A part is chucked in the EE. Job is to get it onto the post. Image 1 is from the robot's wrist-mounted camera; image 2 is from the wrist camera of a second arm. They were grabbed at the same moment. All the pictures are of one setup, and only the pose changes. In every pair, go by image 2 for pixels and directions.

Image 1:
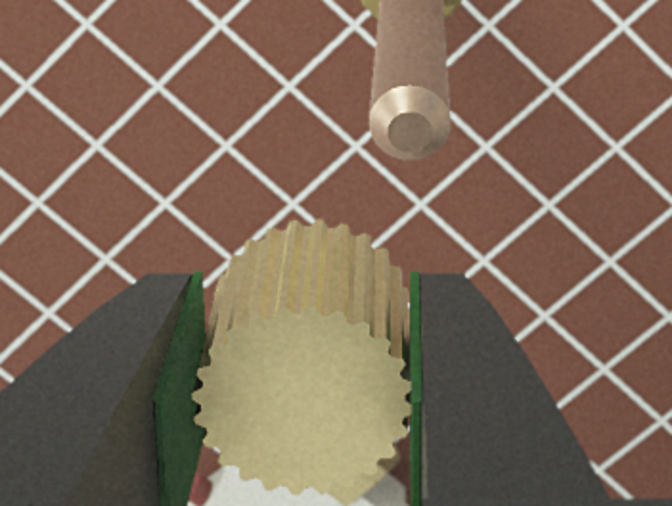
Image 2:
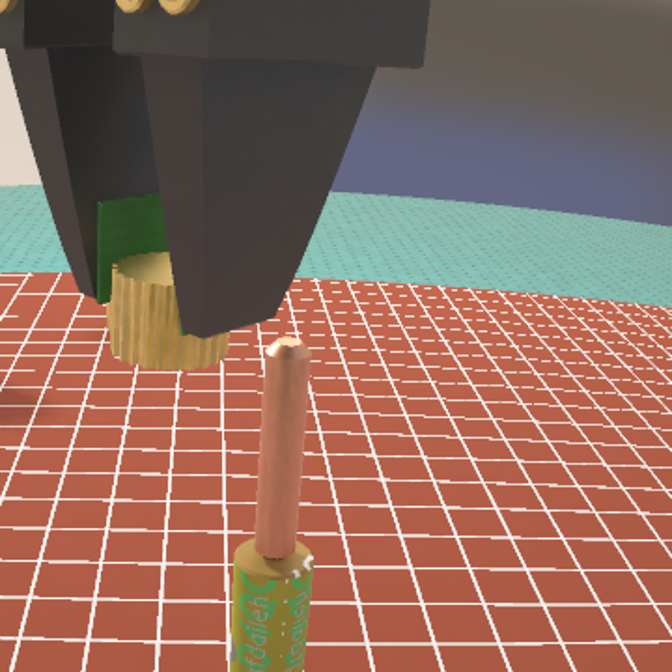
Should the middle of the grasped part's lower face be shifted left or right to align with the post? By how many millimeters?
20.1 mm right
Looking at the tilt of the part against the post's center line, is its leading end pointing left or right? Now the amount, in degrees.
2° left
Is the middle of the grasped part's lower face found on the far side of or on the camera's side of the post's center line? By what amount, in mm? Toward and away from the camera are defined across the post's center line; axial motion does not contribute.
7.2 mm to the camera's side
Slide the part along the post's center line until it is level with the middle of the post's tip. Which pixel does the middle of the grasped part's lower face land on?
(168, 351)
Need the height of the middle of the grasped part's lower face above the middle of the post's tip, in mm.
0.5

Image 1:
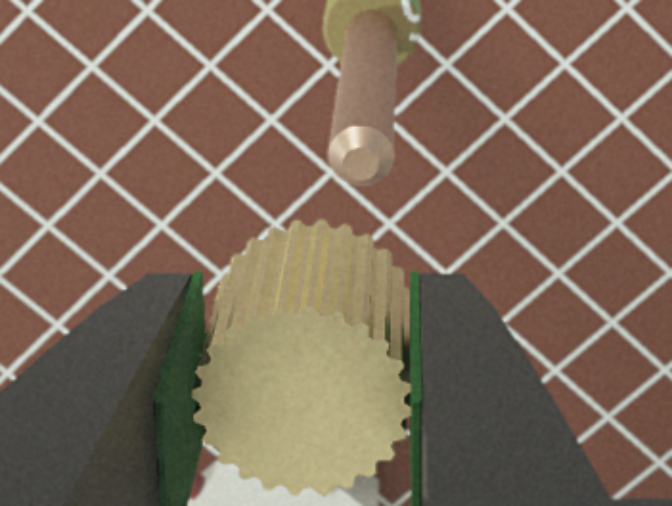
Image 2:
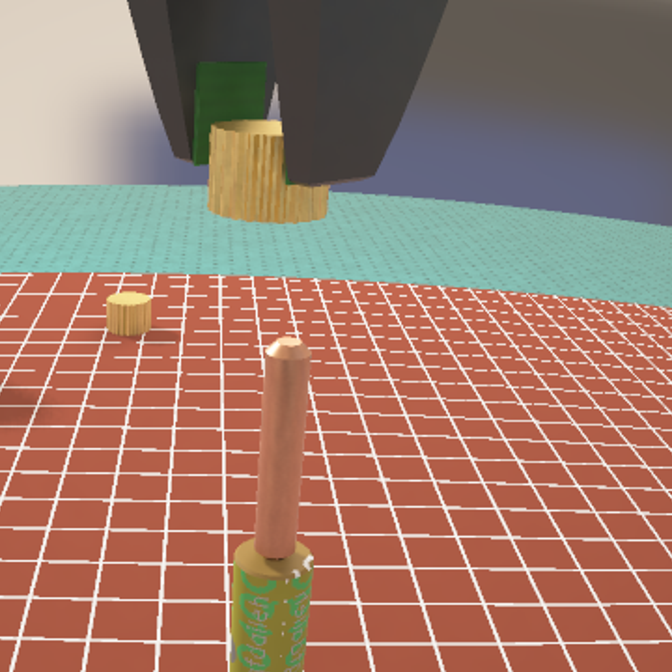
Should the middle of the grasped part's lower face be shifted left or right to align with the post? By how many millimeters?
5.1 mm right
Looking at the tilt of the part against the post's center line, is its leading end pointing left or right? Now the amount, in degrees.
0°
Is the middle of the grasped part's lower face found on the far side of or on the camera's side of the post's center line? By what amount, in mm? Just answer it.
0.2 mm to the camera's side
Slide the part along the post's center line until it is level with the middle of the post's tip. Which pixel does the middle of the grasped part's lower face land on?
(259, 340)
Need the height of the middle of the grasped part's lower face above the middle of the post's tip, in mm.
22.9
